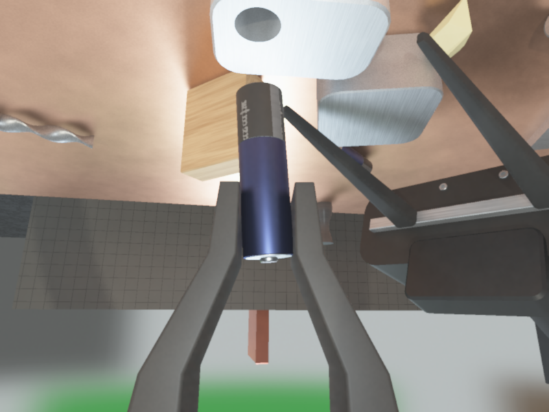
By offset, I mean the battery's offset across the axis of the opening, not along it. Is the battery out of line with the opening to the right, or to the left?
right
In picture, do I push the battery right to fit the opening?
No
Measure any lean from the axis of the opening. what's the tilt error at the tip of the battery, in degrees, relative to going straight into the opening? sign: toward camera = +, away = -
+3°
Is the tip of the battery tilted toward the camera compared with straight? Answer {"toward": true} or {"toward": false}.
{"toward": true}
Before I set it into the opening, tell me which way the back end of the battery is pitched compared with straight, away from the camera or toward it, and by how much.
Away from the camera by 3°
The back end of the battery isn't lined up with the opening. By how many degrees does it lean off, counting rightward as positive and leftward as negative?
+4°
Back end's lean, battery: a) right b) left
a
